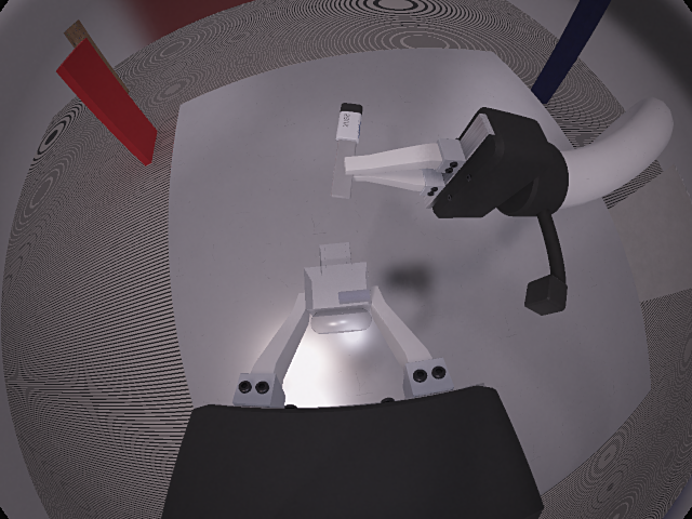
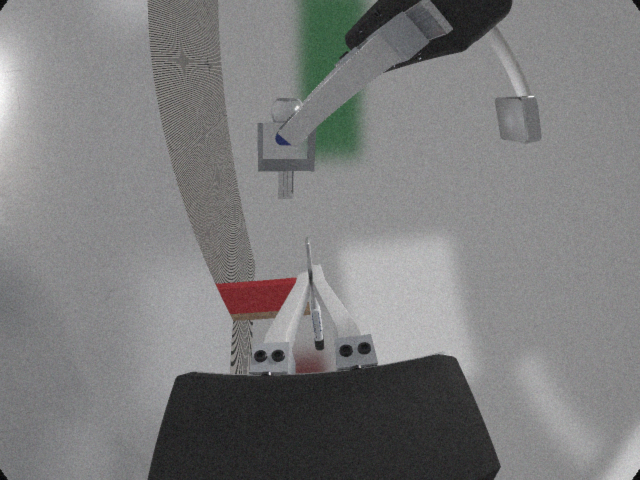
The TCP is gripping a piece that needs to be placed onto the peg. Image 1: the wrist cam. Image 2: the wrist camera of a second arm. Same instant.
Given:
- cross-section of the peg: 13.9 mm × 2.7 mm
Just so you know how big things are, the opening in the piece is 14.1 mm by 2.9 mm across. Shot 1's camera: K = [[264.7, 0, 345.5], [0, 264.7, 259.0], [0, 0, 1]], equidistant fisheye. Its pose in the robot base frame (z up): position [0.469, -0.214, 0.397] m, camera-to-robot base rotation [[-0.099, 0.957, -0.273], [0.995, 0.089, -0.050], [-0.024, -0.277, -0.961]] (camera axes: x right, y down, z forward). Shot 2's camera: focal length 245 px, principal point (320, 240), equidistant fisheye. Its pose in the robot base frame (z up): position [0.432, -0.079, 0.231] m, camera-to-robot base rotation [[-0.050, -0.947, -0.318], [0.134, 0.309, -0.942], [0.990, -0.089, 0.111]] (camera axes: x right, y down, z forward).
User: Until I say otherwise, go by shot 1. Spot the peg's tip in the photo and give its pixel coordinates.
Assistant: (340, 197)
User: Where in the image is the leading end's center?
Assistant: (334, 245)
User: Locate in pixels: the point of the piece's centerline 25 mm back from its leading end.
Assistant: (337, 281)
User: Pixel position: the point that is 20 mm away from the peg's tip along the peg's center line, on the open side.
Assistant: (337, 224)
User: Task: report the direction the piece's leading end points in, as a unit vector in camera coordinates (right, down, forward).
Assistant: [-0.09, -0.93, 0.35]
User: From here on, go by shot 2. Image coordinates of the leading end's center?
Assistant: (285, 194)
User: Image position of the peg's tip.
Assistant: (307, 240)
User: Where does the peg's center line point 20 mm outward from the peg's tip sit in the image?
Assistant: (303, 209)
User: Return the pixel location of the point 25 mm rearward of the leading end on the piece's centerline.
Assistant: (285, 154)
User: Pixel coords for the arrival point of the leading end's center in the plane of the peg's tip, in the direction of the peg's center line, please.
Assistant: (291, 241)
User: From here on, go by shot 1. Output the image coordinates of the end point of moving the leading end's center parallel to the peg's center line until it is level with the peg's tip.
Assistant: (339, 203)
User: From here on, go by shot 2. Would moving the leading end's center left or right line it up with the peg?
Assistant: Right
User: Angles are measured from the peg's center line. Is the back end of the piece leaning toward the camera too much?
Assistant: Yes
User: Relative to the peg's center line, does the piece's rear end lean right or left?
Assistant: Right
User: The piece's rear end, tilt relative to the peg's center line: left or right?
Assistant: Right
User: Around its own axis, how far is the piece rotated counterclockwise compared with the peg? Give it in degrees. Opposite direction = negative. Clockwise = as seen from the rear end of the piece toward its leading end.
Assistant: 7
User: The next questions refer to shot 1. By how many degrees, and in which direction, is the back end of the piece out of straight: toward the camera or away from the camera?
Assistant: 8°, toward the camera
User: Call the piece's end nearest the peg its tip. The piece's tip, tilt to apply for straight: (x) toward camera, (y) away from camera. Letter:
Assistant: x
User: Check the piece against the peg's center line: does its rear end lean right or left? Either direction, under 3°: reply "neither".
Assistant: Right
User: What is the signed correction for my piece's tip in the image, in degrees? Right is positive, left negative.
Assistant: 10°
